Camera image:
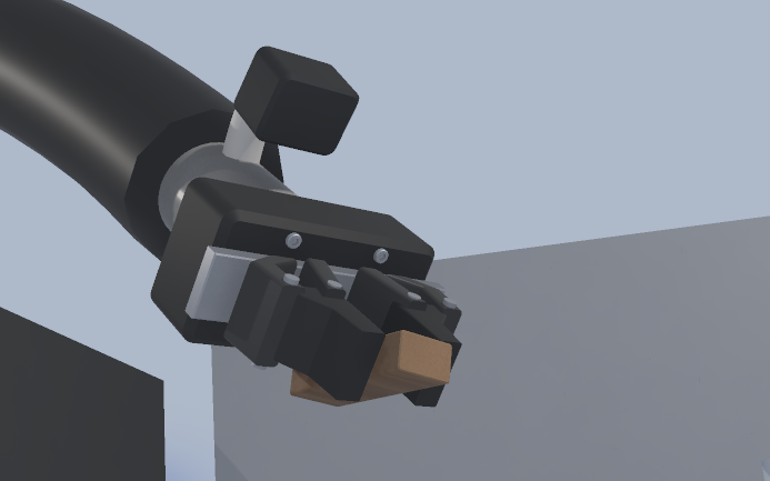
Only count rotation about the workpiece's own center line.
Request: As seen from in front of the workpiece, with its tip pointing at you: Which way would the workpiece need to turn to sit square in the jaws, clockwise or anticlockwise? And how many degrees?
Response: 8.3° anticlockwise
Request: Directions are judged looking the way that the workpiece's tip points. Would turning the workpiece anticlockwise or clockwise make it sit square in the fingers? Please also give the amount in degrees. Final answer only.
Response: 8.3° clockwise
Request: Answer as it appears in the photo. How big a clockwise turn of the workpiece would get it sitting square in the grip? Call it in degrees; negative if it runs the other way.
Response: -8.3
